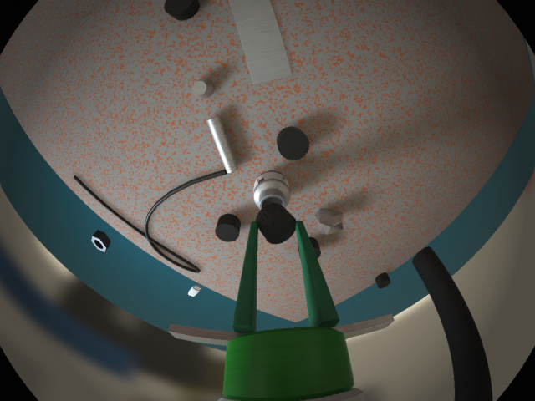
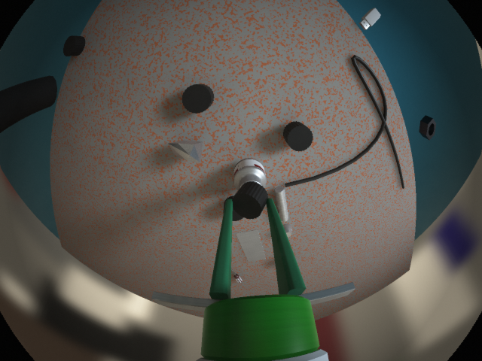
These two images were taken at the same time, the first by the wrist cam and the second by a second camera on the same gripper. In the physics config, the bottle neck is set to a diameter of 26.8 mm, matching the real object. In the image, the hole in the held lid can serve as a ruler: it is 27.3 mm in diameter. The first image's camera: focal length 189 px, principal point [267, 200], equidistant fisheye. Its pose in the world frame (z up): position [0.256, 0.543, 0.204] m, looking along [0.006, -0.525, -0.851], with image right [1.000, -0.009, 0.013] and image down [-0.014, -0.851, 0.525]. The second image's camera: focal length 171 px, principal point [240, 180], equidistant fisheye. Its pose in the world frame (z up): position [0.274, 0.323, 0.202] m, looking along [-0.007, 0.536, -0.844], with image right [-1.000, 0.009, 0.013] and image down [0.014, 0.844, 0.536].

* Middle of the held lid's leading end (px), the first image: [270, 217]
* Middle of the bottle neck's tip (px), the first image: [272, 206]
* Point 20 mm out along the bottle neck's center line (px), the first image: [273, 218]
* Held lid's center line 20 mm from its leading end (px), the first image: [280, 229]
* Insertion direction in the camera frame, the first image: [-0.01, -0.52, 0.85]
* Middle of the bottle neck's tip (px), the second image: [251, 190]
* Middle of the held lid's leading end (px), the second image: [253, 194]
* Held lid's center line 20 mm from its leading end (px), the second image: [246, 205]
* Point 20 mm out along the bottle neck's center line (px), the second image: [252, 201]
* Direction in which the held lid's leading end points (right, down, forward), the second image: [0.41, -0.49, 0.77]
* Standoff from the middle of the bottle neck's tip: 13.0 mm
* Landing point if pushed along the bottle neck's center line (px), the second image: [253, 187]
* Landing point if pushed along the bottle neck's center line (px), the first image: [270, 209]

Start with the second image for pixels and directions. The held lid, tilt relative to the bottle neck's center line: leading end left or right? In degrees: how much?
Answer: Right, 25°

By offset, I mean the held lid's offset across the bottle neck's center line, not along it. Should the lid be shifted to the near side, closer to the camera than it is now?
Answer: No

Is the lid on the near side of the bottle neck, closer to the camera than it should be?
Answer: Yes

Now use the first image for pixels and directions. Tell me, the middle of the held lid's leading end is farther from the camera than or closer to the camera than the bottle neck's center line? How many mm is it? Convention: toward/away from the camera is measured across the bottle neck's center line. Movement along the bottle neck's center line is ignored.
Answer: Farther, 4.0 mm

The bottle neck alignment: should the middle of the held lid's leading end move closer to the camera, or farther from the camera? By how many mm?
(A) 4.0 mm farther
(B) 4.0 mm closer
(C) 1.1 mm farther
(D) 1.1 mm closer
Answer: B

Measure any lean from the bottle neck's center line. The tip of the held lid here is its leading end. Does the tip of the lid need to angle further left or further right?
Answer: Further right

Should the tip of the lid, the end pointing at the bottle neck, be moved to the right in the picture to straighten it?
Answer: Yes
